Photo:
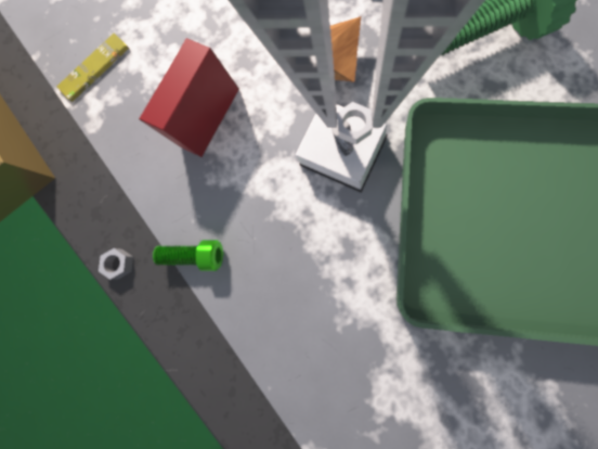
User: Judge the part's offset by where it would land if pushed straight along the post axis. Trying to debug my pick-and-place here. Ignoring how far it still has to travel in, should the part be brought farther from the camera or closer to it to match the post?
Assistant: Farther
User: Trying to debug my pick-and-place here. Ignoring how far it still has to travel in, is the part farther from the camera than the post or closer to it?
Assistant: Closer
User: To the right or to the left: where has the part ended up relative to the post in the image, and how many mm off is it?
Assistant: To the right, 6.4 mm
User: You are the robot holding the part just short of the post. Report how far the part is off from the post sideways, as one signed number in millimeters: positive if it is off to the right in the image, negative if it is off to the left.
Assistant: +6.4 mm
